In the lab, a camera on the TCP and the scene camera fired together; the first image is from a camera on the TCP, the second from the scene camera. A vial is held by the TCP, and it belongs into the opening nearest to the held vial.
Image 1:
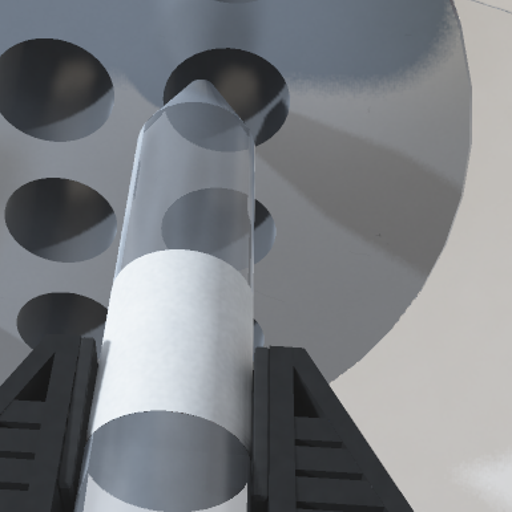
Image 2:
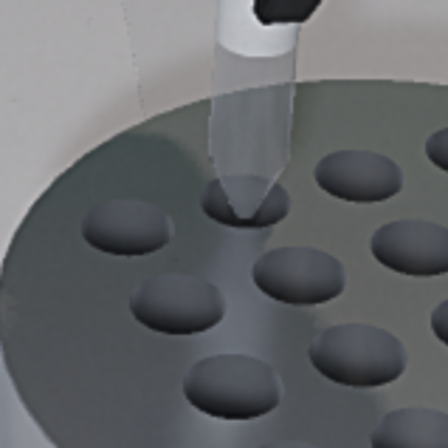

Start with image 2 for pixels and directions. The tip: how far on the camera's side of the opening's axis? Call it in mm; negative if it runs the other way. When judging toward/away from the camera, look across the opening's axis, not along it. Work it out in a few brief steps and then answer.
Image 2: tip at (244, 212), opening at (245, 201)
Image 1: tip at (201, 90), opening at (226, 101)
Let g be the gap along the axis, d the offset away from image 2's camera, and s the offset to the right in image 2
s ≈ 0.0 mm
In image 2 it looks -2.7 mm out along the axis: 0.81 g + 0.59 d = -2.7
In image 1 it looks -4.3 mm across the axis (right is positive): 0.89 d - 0.45 s = -4.3
Solving: g = 0.2 mm, d = -4.8 mm
Final answer: 4.8
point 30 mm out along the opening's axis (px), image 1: (219, 217)
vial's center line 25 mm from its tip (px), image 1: (192, 183)
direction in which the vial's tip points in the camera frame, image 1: [0.08, -0.59, 0.80]
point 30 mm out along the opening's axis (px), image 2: (252, 94)
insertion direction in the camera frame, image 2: [-0.07, 0.80, 0.60]
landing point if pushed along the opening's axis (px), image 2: (244, 213)
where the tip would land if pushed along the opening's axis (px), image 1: (201, 90)

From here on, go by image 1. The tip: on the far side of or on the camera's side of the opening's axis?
camera's side

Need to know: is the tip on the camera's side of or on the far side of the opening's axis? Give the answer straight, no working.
camera's side
